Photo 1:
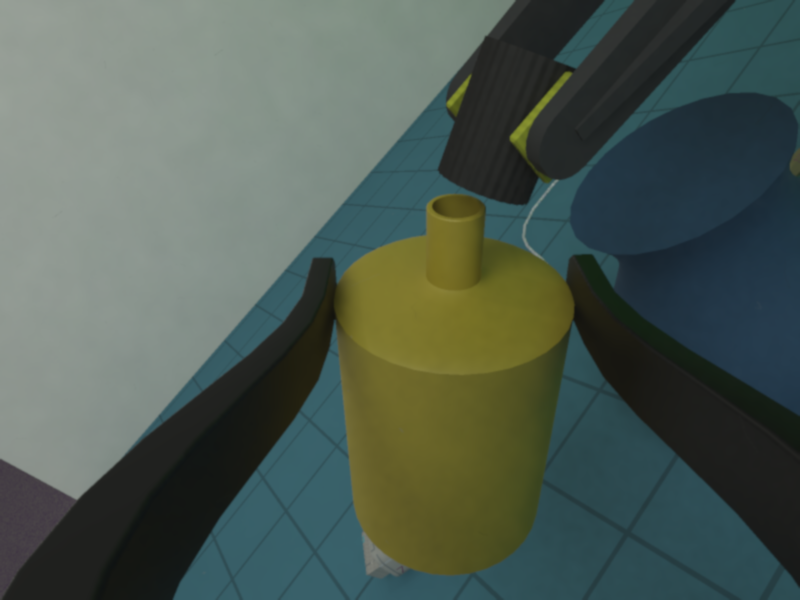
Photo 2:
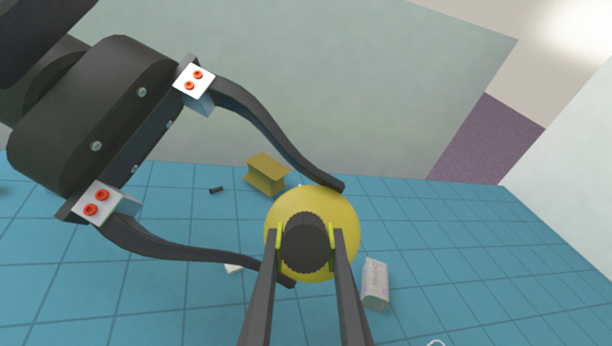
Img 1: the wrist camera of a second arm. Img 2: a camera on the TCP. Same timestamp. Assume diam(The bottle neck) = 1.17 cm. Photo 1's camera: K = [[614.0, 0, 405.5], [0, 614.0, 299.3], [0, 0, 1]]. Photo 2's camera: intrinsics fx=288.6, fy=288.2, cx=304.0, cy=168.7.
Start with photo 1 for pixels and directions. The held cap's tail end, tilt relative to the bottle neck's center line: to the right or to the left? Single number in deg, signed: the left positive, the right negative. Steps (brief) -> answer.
Leading end at (482, 185)
20 mm back along its center line: (524, 79)
If it were straight, that would be at (490, 78)
The difference has a component of 35.4 px to the right
At about 5.8 px/mm, that's 35.4 / 5.8 = 6.1 mm
Its tail end leans asin(6.1 / 20) = 18° that way, so its leading end points to the left
Answer: -18
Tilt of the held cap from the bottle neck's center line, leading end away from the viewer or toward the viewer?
toward
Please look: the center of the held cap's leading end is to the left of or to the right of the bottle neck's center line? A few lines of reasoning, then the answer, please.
Leading end at (482, 185), bottle neck at (456, 206)
Gap along the axis ≈ 5.2 mm
Pushed straight on, it lands at (481, 209)
Its miss has a component of 25.1 px to the right
Scale that way ≈ 5.12 px/mm
Offset = 25.1 / 5.12 = 4.9 mm
Answer: right
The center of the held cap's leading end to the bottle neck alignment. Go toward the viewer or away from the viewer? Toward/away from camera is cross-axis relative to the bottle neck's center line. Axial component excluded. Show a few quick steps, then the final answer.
Leading end at (482, 185), bottle neck at (456, 206)
Gap along the axis ≈ 5.2 mm
Pushed straight on, it lands at (481, 209)
Its miss has a component of 2.4 px toward the viewer
Scale that way ≈ 2.37 px/mm
Offset = 2.4 / 2.37 = 1.0 mm
Answer: away
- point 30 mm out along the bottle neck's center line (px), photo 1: (462, 46)
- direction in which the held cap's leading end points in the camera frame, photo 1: [-0.32, 0.86, 0.40]
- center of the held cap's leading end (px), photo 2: (305, 231)
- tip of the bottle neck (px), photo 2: (313, 225)
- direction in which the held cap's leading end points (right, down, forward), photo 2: [0.00, -0.04, 1.00]
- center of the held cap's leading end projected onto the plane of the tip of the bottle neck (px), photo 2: (305, 232)
